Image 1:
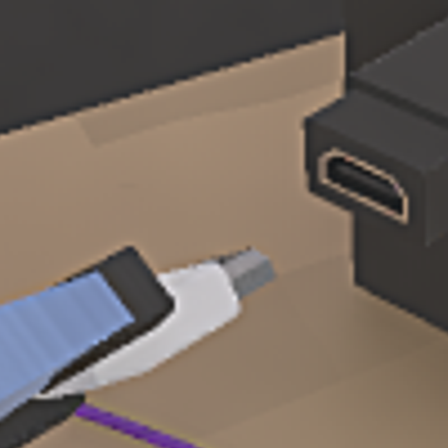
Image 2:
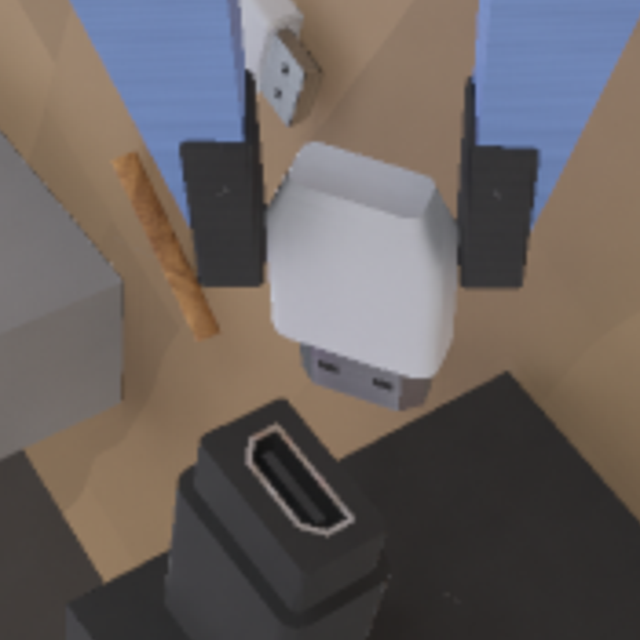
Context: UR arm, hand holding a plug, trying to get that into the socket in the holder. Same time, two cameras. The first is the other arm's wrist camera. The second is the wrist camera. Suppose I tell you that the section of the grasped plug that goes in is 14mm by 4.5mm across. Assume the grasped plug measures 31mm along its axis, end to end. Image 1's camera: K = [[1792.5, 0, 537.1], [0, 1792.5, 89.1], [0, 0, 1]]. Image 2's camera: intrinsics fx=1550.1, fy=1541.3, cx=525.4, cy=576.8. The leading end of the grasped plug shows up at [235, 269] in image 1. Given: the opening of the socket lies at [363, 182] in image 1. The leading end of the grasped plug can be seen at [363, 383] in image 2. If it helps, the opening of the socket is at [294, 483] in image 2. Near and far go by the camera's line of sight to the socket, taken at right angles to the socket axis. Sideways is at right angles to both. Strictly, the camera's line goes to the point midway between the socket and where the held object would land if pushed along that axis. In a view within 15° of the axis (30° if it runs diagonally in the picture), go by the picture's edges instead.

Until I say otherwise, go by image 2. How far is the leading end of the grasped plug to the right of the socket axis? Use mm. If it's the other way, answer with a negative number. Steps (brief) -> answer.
Tip at [363, 383], socket at [294, 483]
Gap along the axis ≈ 21.6 mm
Pushed straight in, it lands at [335, 488]
Its miss has a component of 41.3 px to the right
Scale that way ≈ 8.47 px/mm
Offset = 41.3 / 8.47 = 4.9 mm
Final answer: 4.9
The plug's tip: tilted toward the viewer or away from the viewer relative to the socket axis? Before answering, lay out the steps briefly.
If it were straight, the plug would be seen about 37° from end-on
It's seen about 35° from end-on
Its rear end leans 37 - 35 = 2° toward the viewer, so its tip points away from the viewer
Final answer: away
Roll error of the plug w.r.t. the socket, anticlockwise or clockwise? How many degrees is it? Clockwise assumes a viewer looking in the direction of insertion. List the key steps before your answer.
Across its tip, its midline runs from [303, 363] to [424, 403]
Matched to the socket, that would run from [325, 341] to [403, 426]
So it's rolled about 32° anticlockwise
Final answer: 32° anticlockwise
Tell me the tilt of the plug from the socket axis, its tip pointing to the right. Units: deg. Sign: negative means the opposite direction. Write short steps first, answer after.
Tip at [363, 383]
30 mm back along its center line: [361, 191]
If it were straight, that would be at [415, 192]
The difference has a component of 52.2 px to the left
At about 11.08 px/mm, that's 52.2 / 11.08 = 4.7 mm
Its rear end leans asin(4.7 / 30) = 9° that way, so its tip points to the right
Final answer: 9
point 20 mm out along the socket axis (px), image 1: [259, 249]
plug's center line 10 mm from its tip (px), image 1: [182, 300]
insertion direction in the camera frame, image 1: [0.61, -0.40, 0.69]
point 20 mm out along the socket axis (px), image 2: [316, 385]
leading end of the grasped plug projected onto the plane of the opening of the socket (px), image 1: [347, 197]
